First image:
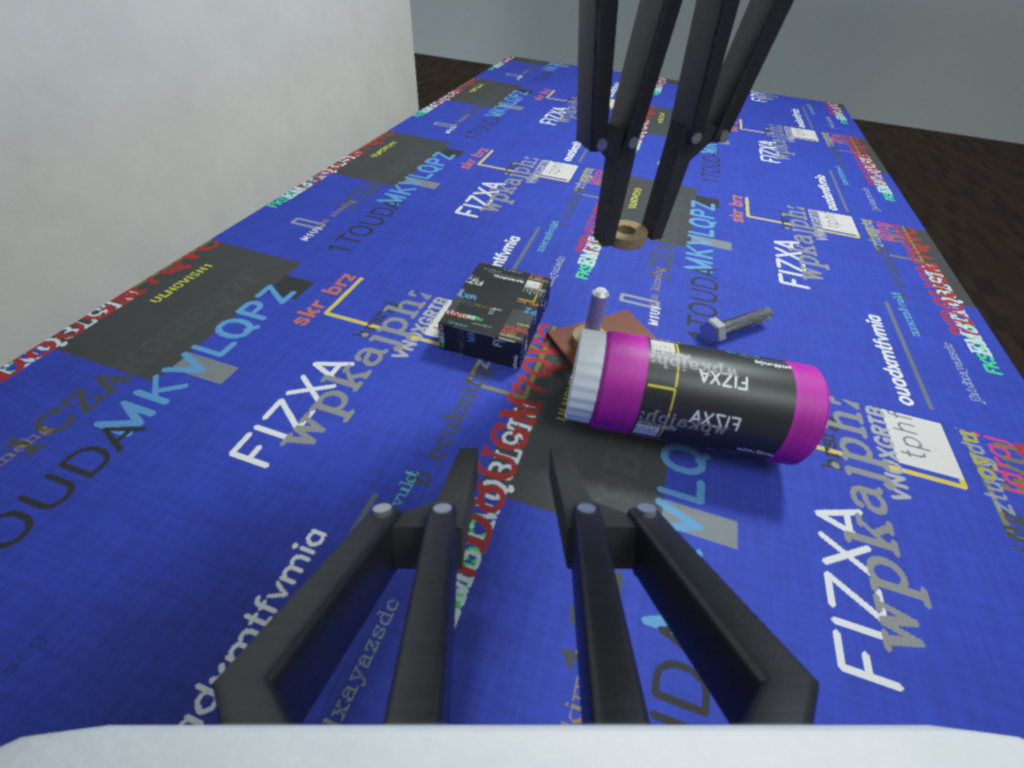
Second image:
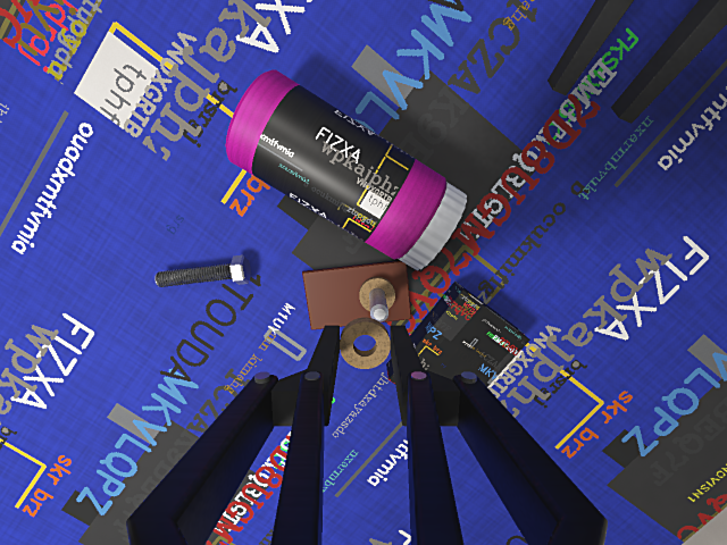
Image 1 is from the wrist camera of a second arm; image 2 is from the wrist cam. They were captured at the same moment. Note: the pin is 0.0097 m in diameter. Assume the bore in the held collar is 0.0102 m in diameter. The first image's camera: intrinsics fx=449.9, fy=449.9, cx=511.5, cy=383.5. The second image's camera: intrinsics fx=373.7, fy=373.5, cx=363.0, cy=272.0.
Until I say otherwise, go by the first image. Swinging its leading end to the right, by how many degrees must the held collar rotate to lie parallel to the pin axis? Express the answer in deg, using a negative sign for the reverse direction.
-2

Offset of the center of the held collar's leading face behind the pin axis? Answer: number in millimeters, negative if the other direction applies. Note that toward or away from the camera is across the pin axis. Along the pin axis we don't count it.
6.0

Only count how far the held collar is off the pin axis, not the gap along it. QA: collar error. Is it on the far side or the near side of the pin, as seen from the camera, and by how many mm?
Far side, 6.0 mm

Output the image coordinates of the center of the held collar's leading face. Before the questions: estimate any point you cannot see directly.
(624, 239)

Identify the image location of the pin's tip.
(601, 290)

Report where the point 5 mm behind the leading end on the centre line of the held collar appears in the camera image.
(626, 231)

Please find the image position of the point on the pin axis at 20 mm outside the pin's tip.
(608, 259)

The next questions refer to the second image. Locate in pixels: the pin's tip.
(379, 314)

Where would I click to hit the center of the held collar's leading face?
(364, 340)

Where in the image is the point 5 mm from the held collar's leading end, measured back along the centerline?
(365, 345)

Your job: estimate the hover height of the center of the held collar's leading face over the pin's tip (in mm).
29.6

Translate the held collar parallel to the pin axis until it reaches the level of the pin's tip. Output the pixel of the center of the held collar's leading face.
(364, 317)

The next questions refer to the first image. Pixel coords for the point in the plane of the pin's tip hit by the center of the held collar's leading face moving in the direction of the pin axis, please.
(612, 286)
